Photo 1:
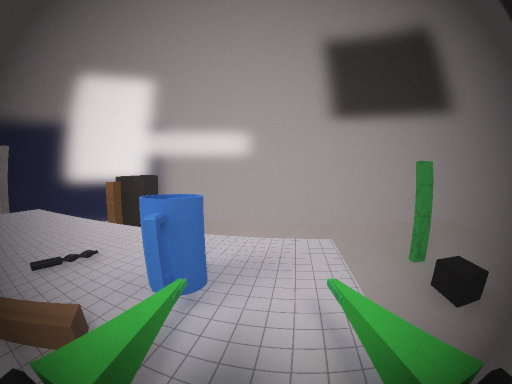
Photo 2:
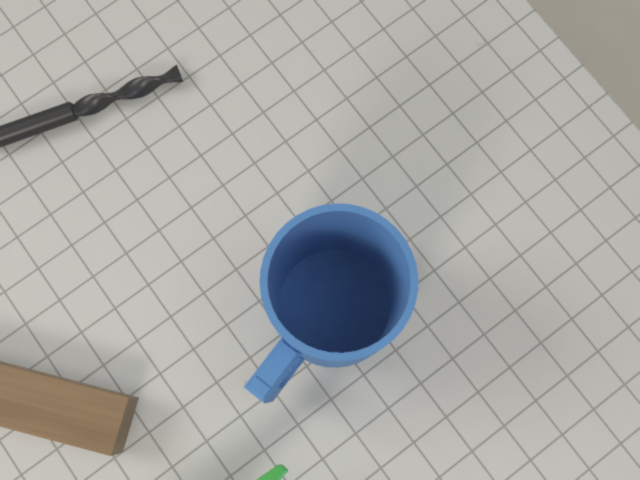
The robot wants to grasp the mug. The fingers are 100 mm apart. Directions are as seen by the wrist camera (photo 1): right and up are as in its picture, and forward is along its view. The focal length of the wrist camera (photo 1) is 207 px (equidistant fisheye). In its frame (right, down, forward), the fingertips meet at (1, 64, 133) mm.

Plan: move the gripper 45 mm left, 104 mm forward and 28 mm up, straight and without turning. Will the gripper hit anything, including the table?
Yes.

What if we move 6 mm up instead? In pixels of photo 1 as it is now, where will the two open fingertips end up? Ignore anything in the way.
(186, 274) and (327, 274)

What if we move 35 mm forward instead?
(199, 265) and (314, 265)

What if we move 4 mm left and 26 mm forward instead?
(192, 269) and (312, 269)

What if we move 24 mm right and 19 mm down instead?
(221, 307) and (353, 300)

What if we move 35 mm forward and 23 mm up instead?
(197, 240) and (315, 240)

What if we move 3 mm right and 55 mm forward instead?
(207, 258) and (311, 258)

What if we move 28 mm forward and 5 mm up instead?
(196, 263) and (316, 263)
